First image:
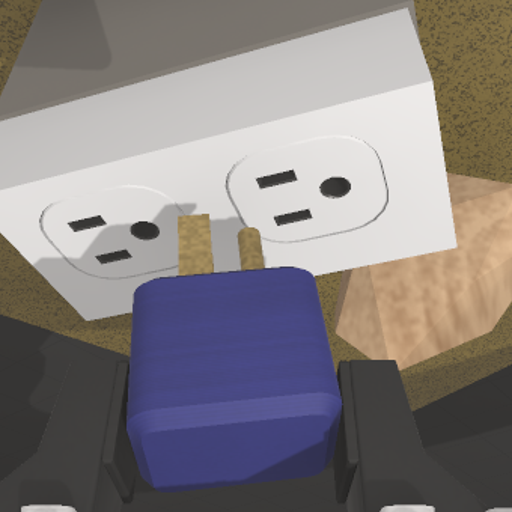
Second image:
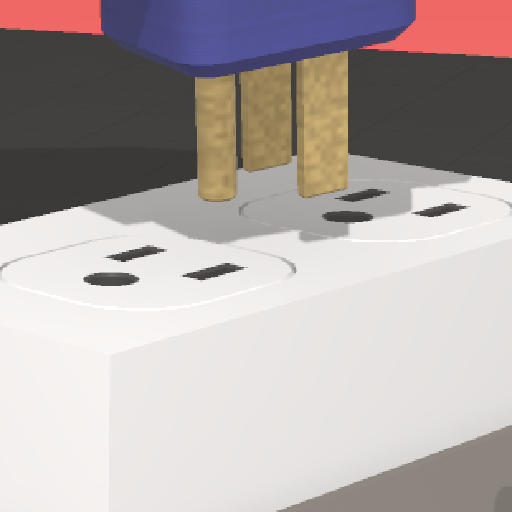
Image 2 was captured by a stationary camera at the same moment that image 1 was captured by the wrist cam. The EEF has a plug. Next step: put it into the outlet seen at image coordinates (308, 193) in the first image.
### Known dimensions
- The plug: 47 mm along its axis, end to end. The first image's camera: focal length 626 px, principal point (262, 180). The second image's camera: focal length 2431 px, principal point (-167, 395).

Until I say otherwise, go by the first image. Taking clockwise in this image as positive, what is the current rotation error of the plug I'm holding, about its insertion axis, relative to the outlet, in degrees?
+18°
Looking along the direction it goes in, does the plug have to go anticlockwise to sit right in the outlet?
Yes
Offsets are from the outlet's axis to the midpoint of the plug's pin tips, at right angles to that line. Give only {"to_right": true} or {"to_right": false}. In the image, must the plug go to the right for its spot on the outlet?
{"to_right": true}
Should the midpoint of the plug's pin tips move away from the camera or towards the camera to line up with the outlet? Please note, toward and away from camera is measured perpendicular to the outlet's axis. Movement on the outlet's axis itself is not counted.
Towards
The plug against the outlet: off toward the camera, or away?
away
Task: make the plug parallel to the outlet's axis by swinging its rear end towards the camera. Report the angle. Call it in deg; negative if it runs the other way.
-4
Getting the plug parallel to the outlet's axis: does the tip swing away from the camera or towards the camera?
Towards
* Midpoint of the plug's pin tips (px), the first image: (220, 235)
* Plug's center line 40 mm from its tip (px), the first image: (235, 415)
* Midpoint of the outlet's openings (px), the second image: (145, 270)
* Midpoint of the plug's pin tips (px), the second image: (259, 188)
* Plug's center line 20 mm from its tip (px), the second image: (256, 30)
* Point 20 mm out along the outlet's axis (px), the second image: (146, 105)
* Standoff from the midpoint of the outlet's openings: 0.0070 m
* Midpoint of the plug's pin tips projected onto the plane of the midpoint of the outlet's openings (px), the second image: (257, 243)
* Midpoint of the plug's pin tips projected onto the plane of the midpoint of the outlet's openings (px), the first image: (221, 210)
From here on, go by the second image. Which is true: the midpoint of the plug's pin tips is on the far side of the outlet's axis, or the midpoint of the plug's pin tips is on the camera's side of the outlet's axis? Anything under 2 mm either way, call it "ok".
Far side
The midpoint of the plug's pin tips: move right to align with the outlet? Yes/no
No
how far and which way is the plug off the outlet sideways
13.5 mm right
